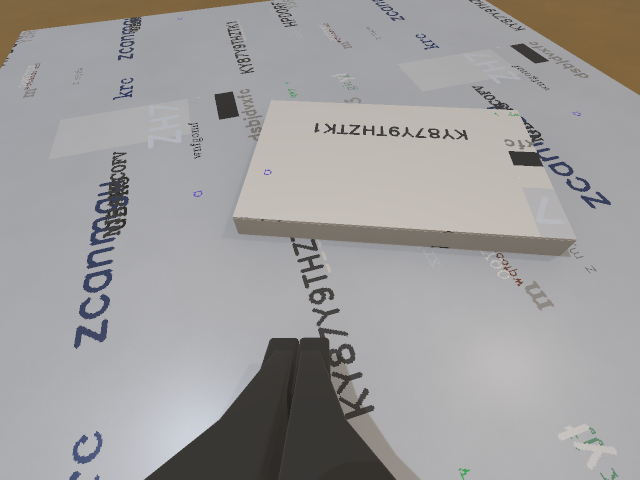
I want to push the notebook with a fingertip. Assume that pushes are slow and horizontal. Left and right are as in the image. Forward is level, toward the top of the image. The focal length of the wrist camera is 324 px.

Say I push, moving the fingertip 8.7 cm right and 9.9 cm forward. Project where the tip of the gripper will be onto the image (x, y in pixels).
[480, 160]

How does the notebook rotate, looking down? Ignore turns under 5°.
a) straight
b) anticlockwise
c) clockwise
b

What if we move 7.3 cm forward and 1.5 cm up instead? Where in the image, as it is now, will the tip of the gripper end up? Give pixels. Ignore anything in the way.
[304, 176]
